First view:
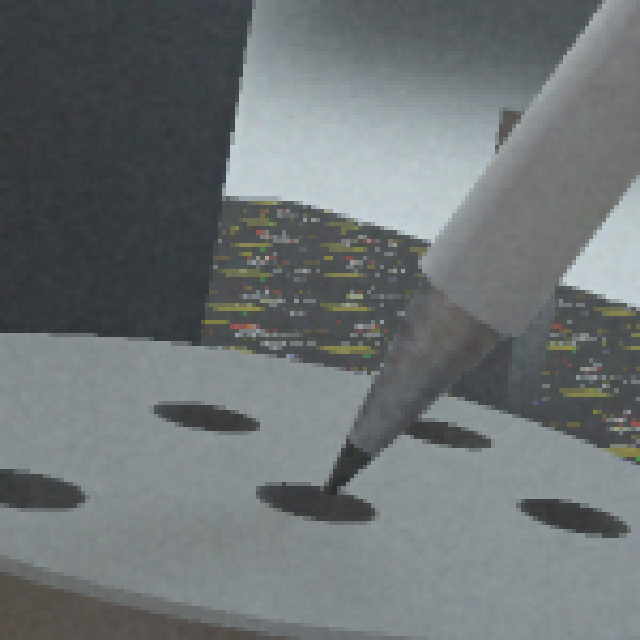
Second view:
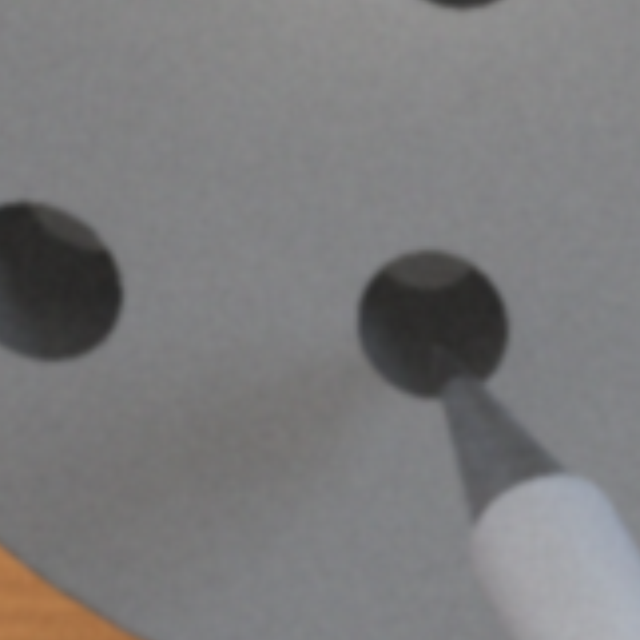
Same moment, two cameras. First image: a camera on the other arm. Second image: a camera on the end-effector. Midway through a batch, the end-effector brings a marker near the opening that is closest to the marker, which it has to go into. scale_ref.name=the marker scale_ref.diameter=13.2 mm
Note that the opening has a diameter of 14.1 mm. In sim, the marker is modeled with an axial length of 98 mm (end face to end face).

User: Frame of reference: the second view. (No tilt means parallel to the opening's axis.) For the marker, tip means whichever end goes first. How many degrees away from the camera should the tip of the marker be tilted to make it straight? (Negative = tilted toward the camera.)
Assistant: 20°

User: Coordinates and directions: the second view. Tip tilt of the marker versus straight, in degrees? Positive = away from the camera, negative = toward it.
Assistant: -20°

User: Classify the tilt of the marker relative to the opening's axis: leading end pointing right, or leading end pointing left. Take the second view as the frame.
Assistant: left

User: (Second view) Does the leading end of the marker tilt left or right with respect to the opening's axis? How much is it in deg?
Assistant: 15° left

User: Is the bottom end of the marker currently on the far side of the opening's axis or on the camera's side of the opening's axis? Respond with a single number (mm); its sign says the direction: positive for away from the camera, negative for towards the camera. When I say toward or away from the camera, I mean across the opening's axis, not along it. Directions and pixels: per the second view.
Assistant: 2

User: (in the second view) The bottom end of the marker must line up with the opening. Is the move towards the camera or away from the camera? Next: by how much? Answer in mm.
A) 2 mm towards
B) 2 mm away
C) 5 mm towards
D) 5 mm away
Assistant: A

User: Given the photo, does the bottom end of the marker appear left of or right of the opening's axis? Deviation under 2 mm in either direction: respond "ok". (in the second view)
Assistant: ok
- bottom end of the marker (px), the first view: (328, 492)
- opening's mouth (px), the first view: (316, 502)
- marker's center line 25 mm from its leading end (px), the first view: (457, 314)
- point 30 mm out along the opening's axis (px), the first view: (363, 240)
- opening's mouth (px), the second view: (433, 327)
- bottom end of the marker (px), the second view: (437, 350)
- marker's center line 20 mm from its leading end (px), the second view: (512, 484)
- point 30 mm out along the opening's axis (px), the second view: (444, 437)
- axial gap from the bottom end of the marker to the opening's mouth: 2 mm
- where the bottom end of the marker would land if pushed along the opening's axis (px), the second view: (437, 344)
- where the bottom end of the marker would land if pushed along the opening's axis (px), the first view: (325, 507)

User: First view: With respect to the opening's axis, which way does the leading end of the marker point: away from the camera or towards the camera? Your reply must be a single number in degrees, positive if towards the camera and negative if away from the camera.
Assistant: -7

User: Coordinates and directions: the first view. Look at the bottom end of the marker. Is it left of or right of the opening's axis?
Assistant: right

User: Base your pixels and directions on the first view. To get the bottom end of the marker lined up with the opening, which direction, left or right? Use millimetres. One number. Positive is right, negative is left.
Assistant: -1
